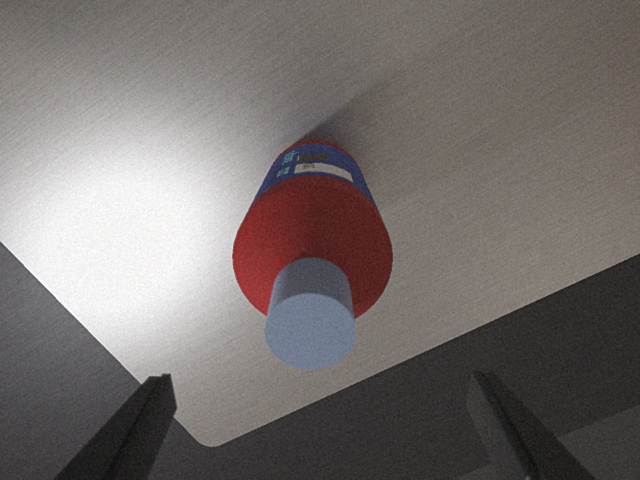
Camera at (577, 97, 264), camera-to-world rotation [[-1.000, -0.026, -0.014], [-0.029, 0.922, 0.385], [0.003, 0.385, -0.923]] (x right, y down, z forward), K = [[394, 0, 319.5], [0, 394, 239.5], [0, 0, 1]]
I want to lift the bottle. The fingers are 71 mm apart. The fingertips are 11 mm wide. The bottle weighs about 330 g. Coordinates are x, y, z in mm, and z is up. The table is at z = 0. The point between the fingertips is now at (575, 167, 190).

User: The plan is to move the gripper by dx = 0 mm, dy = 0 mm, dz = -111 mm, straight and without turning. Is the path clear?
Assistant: No

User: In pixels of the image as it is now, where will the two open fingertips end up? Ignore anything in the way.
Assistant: (249, 227) and (390, 226)
